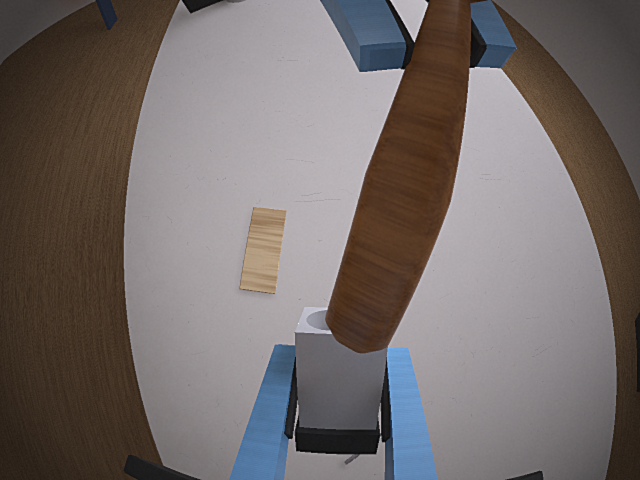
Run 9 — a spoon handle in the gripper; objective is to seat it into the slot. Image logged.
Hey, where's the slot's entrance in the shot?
(342, 319)
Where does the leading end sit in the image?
(352, 340)
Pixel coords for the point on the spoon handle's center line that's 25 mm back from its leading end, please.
(389, 243)
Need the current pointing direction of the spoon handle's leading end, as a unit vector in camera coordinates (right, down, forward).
[-0.21, 0.89, 0.40]
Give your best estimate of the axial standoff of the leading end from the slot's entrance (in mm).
2
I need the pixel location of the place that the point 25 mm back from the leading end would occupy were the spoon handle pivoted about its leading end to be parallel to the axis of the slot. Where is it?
(356, 230)
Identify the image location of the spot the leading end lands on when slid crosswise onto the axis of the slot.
(342, 314)
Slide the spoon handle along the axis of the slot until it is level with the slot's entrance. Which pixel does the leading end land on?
(352, 347)
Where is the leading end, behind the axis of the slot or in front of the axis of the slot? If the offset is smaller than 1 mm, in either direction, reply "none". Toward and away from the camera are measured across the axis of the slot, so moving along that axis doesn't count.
In front
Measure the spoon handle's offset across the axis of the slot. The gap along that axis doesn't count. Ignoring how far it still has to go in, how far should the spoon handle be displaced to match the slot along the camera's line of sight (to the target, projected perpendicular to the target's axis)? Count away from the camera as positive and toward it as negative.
+15 mm
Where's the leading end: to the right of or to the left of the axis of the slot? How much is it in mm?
3 mm right
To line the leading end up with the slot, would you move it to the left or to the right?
Left
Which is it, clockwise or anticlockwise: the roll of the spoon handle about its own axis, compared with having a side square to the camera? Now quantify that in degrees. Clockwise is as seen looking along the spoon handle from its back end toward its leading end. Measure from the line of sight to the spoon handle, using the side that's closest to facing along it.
12 degrees clockwise
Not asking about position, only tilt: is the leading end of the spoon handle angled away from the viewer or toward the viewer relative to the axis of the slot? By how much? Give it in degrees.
15 degrees away
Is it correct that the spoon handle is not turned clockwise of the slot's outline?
No
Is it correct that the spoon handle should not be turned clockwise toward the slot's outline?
Yes
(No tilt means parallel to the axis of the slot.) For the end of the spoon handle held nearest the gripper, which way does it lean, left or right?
right
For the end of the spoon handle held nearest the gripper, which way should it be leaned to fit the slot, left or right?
left
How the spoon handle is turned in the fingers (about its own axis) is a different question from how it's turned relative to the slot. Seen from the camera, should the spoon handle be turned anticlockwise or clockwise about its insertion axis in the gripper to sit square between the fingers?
Anticlockwise
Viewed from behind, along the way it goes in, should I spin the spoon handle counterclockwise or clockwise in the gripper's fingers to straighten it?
counterclockwise
